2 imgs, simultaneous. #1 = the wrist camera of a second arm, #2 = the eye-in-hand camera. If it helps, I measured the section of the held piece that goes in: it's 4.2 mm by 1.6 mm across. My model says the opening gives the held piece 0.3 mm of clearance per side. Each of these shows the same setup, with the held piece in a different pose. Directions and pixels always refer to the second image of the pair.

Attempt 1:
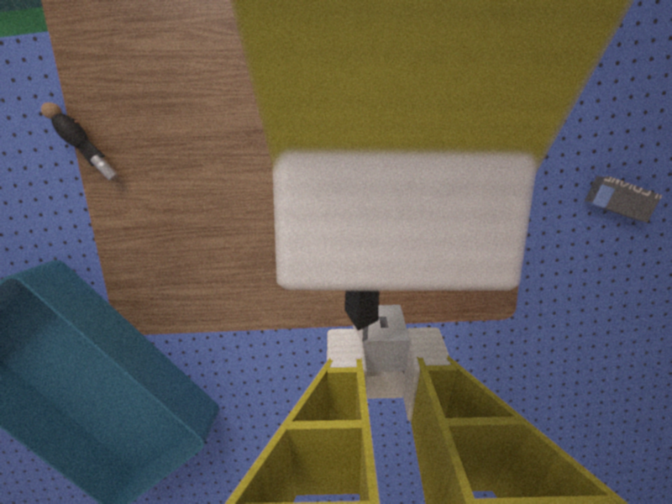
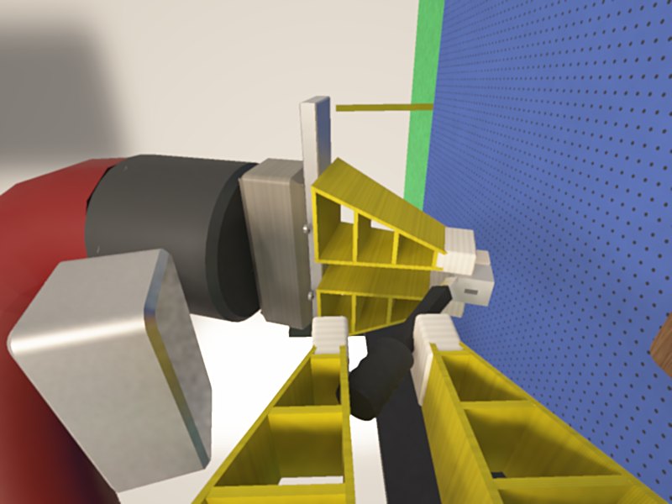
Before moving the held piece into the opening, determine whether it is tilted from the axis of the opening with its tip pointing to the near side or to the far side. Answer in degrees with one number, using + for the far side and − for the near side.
+7
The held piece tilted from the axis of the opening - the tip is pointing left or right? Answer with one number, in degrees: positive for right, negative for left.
+21
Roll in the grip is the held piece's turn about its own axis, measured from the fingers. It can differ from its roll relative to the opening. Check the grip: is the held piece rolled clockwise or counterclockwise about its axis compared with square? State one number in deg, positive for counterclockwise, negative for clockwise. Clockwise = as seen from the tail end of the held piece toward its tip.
+25
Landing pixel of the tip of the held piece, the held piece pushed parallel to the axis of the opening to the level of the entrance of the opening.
x=452, y=273

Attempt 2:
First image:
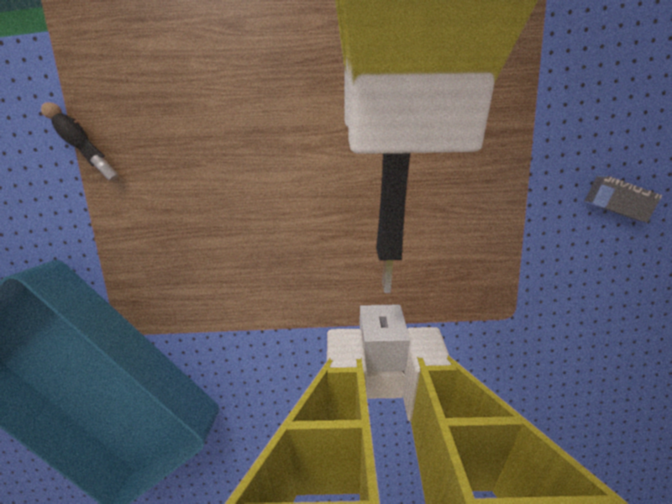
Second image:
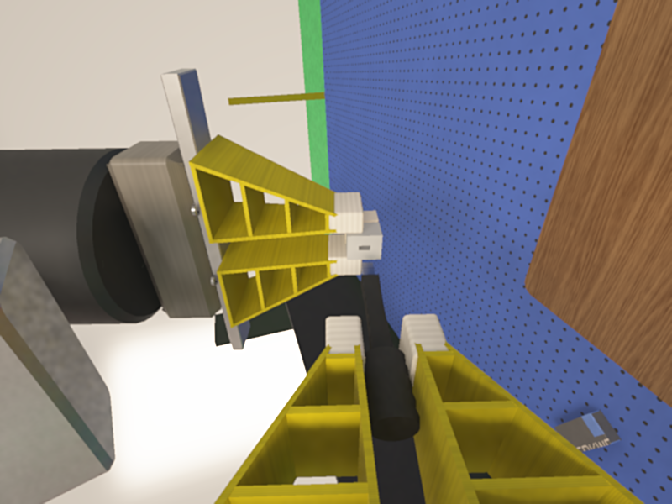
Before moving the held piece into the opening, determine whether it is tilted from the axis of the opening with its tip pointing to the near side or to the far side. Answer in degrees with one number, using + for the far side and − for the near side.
0
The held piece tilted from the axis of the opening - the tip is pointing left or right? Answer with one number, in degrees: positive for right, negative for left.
0
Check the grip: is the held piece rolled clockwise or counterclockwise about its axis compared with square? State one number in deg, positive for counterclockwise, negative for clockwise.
0
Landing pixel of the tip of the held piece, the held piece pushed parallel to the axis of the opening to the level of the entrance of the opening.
x=364, y=248

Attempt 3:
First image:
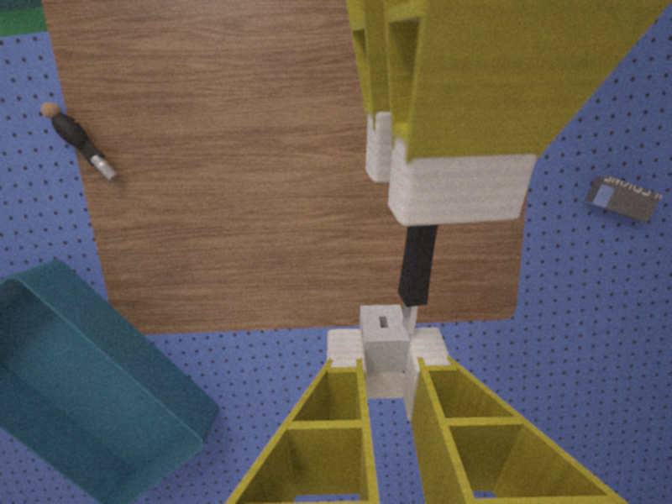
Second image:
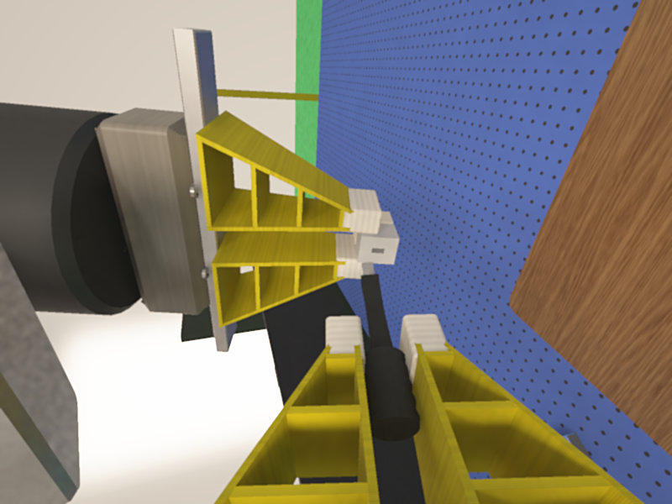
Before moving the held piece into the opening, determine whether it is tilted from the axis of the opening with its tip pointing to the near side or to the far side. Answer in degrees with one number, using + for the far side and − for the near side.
0
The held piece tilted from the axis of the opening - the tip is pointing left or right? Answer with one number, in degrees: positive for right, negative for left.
+1
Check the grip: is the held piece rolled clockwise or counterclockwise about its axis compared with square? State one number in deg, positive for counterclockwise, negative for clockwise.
+4
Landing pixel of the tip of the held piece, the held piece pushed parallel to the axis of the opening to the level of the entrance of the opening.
x=366, y=263

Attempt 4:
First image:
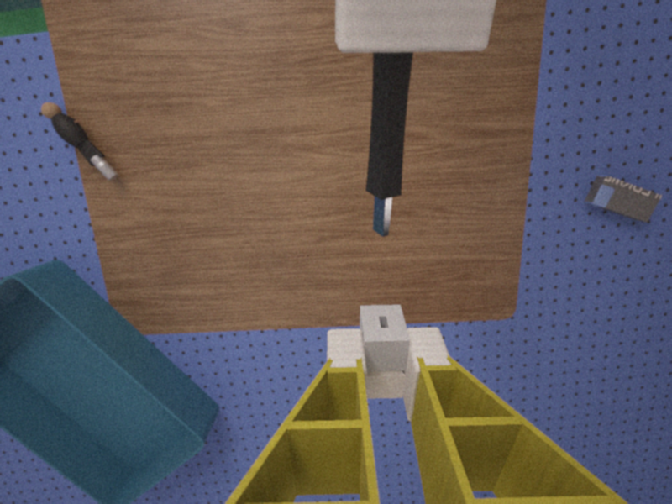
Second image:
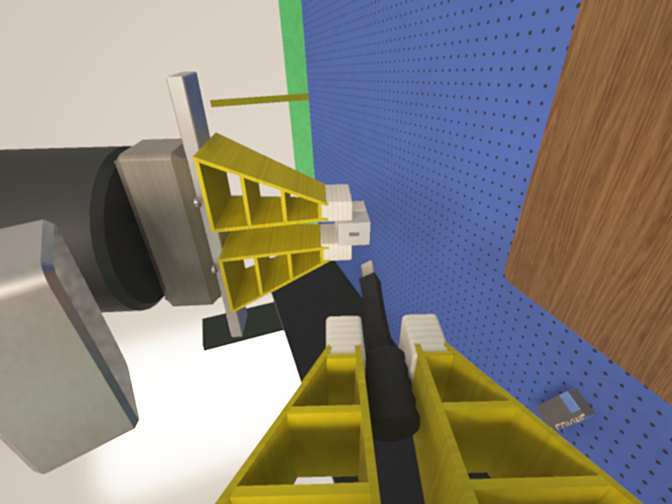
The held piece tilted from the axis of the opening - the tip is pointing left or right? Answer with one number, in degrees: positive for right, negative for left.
+3
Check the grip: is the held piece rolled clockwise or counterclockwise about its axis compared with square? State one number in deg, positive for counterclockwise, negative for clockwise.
+29
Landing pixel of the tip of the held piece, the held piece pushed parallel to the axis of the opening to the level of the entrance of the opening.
x=358, y=230
